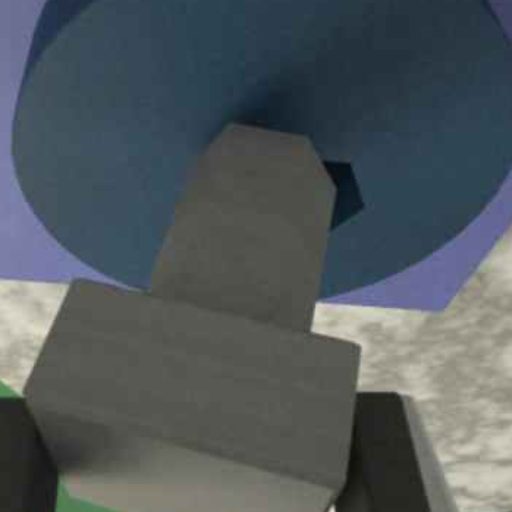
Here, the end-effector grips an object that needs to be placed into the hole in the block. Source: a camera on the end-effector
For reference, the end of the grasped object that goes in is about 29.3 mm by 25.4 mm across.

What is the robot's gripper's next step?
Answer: Tilt the object's back end 16° right, pivoting on its tip. Roll it 8° clockwise, as seen from its back end. Shift the object 6 mm right and 17 mm farther from the camera. Then push it straight in.
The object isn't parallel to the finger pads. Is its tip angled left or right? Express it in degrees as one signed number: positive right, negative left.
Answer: +17
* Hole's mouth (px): (297, 201)
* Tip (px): (263, 175)
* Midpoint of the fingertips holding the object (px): (192, 427)
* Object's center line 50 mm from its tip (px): (201, 403)
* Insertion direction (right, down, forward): [0.02, -0.75, 0.66]
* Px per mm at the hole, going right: 4.5
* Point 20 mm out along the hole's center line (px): (308, 275)
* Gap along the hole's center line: 6 mm
